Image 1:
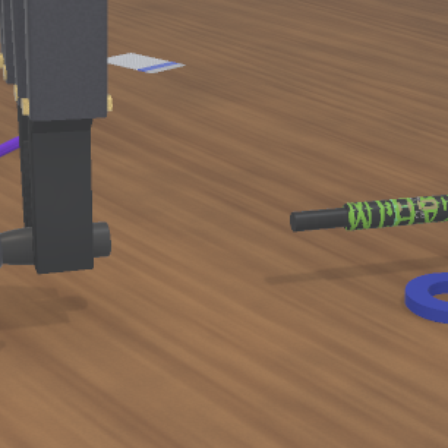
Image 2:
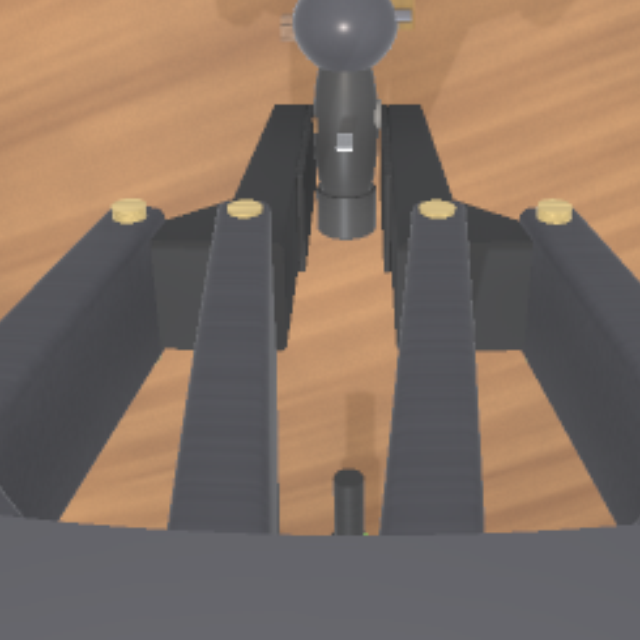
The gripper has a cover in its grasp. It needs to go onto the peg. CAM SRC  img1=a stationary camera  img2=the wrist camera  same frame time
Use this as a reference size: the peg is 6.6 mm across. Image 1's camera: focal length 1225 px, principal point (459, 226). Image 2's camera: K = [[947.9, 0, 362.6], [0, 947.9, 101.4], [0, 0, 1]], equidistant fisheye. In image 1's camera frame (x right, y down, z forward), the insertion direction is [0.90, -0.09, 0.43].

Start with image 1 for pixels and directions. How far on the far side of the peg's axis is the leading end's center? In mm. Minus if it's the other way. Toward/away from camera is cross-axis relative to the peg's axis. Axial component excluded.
0
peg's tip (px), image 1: (293, 222)
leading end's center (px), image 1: (107, 238)
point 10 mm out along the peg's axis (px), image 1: (263, 224)
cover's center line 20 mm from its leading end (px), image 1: (39, 245)
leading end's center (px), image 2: (346, 228)
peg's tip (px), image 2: (348, 478)
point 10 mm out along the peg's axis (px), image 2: (348, 441)
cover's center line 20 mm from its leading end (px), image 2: (345, 125)
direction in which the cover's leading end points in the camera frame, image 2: [0.00, 0.96, 0.30]
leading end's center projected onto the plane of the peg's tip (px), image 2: (348, 478)
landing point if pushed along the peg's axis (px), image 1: (293, 222)
